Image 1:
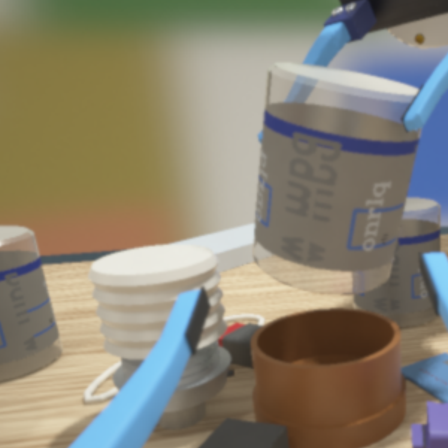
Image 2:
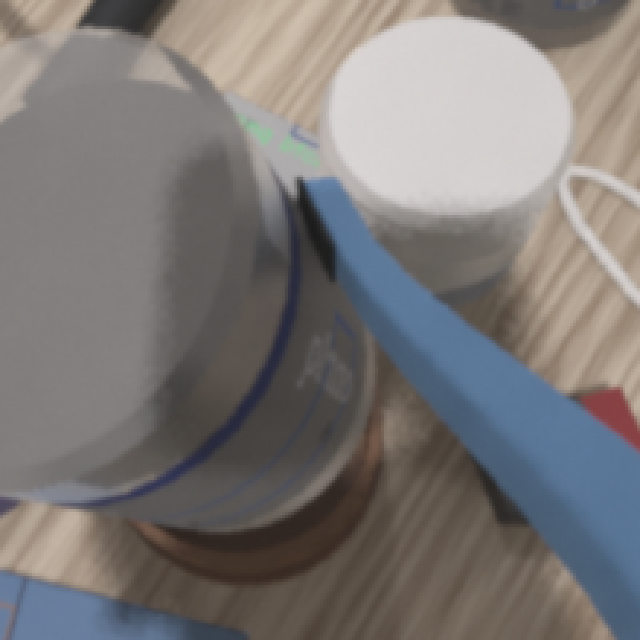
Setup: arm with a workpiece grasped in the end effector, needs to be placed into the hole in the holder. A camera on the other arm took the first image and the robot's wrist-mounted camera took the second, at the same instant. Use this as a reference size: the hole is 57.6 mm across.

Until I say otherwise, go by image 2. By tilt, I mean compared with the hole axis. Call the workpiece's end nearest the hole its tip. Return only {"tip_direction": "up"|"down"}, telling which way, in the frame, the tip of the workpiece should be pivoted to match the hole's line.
{"tip_direction": "down"}

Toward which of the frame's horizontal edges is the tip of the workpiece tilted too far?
Toward the top edge

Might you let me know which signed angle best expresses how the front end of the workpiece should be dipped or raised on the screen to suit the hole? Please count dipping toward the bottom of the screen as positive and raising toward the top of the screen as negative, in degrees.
+3°

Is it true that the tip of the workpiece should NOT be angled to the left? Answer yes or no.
no
